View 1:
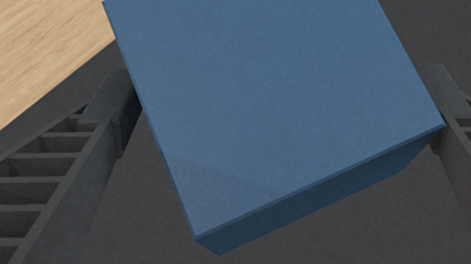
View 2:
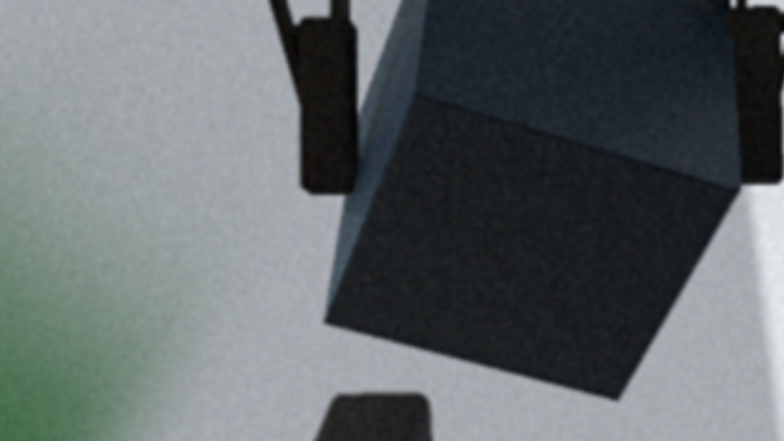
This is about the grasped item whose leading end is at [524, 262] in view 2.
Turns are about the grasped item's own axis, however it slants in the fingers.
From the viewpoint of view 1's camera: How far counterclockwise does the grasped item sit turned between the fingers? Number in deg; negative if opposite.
23
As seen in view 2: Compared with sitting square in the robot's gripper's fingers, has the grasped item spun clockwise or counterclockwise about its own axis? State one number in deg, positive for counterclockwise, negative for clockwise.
-23
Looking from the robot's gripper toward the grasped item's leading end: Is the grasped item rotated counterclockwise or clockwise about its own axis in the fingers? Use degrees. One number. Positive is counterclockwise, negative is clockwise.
23
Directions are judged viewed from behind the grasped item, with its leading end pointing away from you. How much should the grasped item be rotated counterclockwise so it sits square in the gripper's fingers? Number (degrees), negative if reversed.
-23
